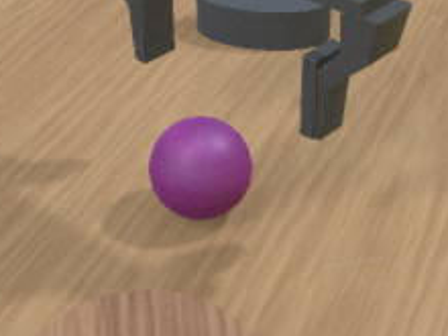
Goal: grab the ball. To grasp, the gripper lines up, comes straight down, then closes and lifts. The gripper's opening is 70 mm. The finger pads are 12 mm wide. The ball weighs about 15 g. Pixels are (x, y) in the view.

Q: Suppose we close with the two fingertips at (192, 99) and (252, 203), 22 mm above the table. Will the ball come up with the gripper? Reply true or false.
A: true
